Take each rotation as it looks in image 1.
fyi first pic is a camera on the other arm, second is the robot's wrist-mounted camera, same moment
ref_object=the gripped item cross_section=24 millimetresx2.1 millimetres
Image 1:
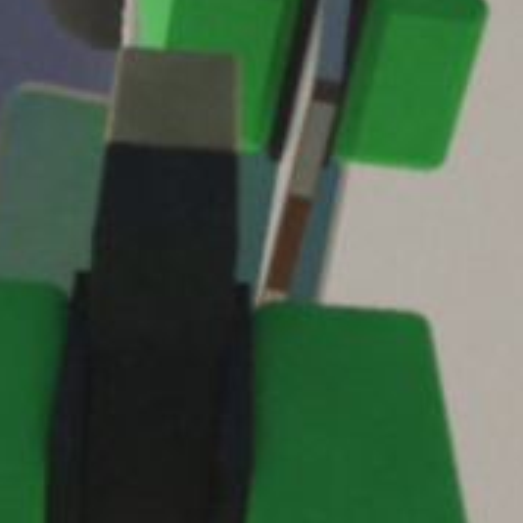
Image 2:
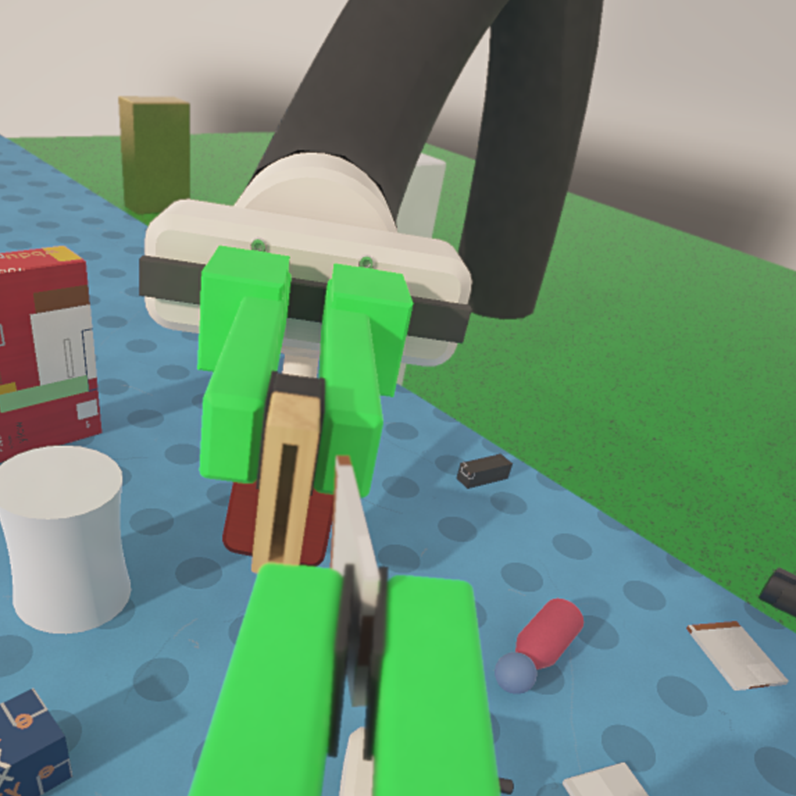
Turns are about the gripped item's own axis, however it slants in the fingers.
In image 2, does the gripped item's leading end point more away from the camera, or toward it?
away
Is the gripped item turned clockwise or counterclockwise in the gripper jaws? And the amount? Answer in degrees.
0 degrees
